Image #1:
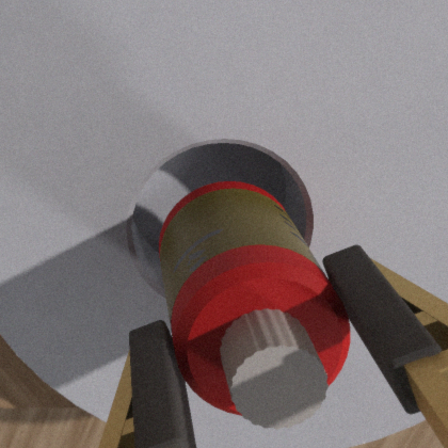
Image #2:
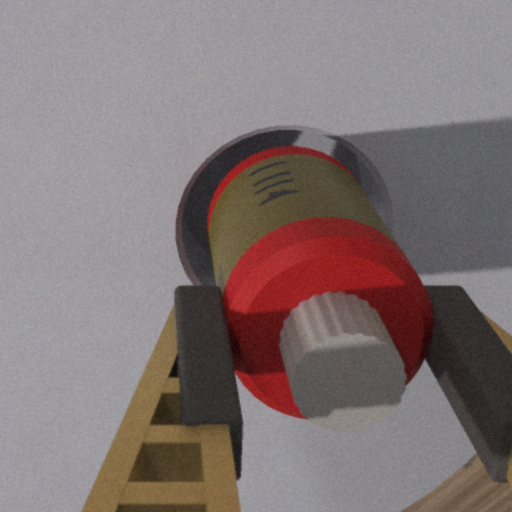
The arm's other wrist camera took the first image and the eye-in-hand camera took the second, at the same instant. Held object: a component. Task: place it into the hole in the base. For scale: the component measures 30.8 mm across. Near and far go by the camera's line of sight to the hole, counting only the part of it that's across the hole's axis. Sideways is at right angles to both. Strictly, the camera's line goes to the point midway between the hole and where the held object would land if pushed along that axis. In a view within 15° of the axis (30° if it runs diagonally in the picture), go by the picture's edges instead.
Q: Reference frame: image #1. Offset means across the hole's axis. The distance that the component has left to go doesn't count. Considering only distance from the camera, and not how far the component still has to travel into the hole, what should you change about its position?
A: Move it closer to the camera
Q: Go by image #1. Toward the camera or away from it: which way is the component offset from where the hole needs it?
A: Away
